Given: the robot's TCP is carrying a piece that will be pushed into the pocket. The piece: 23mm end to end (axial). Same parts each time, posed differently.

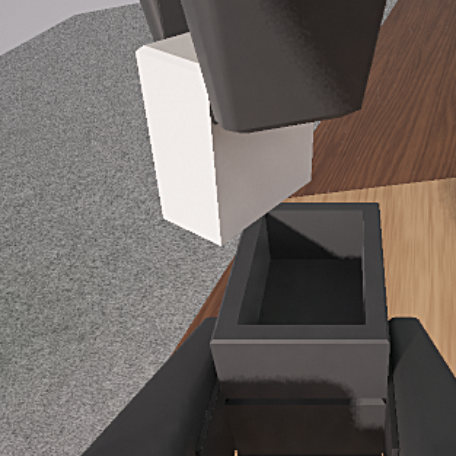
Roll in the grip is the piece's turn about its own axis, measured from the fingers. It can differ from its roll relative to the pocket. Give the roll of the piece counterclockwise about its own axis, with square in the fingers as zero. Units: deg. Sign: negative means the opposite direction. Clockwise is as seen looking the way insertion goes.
32
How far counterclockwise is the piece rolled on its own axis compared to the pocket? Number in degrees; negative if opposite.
-30
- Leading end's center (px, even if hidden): (242, 201)

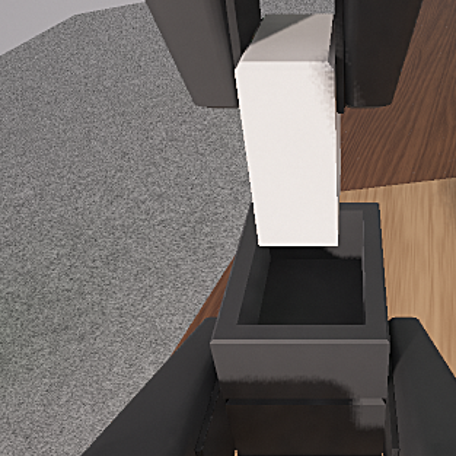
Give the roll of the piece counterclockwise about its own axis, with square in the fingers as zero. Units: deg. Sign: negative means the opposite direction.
0
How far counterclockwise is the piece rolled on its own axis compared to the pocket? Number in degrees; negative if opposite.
0
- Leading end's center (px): (304, 205)

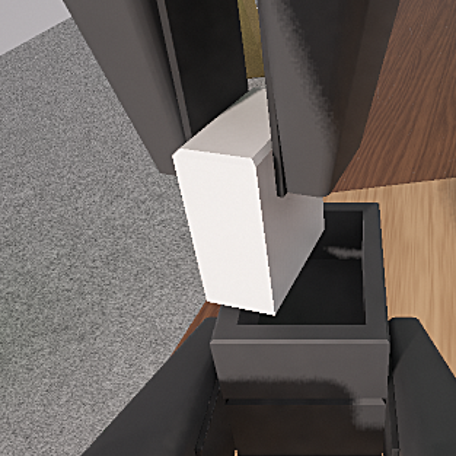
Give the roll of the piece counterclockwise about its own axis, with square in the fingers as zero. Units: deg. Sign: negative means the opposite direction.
0
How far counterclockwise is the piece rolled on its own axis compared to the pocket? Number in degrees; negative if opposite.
-16
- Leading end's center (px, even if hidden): (271, 265)

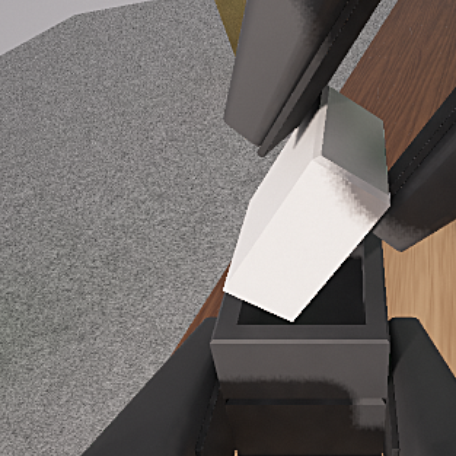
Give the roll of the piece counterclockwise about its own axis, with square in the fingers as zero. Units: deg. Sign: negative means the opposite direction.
15
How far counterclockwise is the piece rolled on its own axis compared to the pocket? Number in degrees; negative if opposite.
0
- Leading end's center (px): (267, 259)

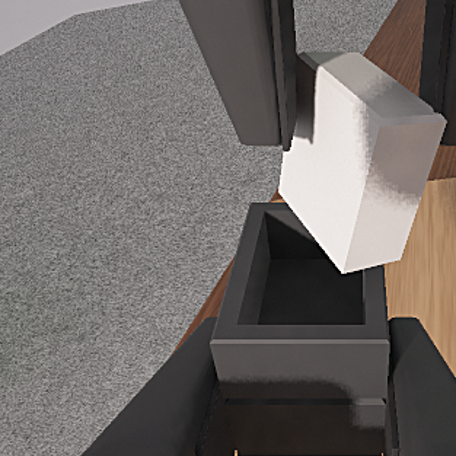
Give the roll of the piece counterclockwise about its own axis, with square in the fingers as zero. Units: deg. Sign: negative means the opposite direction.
31
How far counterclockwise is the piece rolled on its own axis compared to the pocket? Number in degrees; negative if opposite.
31
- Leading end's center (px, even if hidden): (335, 227)
